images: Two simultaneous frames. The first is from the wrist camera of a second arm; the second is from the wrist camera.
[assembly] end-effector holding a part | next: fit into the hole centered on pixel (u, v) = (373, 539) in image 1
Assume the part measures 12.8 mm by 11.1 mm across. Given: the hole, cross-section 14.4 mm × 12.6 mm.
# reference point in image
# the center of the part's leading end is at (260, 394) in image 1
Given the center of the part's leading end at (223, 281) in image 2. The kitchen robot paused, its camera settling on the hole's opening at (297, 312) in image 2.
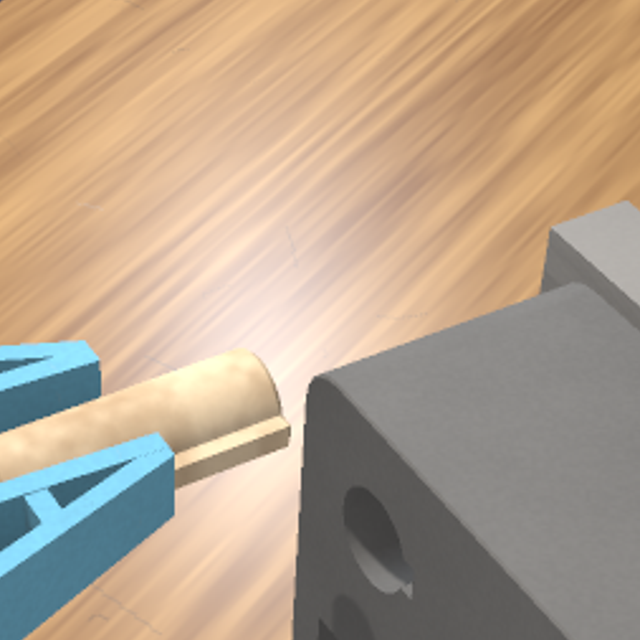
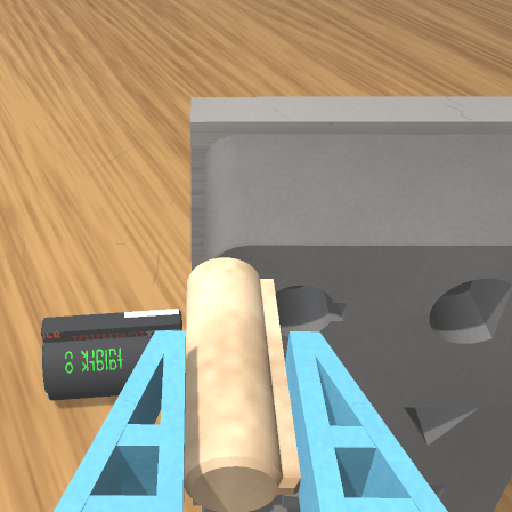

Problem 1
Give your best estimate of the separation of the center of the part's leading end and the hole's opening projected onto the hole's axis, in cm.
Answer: 0.72 cm
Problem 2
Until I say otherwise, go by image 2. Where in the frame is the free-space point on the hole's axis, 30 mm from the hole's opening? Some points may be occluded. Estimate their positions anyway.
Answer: (326, 474)
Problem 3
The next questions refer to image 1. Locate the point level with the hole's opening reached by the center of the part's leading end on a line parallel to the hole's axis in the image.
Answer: (316, 374)
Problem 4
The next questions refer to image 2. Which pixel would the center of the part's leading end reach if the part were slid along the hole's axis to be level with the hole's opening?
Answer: (221, 250)
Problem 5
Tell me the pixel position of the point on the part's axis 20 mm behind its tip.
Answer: (229, 393)
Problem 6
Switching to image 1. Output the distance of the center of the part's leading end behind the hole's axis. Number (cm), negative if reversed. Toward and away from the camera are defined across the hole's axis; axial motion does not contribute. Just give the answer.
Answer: -0.10
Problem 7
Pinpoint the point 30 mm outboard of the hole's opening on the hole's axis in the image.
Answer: (133, 634)
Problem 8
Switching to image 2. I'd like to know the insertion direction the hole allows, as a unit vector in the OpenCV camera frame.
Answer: [0.01, -0.59, 0.81]
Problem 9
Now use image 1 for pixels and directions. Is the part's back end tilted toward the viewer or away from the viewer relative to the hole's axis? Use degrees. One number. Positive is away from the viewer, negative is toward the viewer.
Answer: 0.5
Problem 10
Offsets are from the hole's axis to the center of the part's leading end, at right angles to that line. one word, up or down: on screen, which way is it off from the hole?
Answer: up
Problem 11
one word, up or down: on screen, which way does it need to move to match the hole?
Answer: down
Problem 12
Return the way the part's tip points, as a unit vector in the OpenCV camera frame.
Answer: [0.88, -0.36, 0.30]
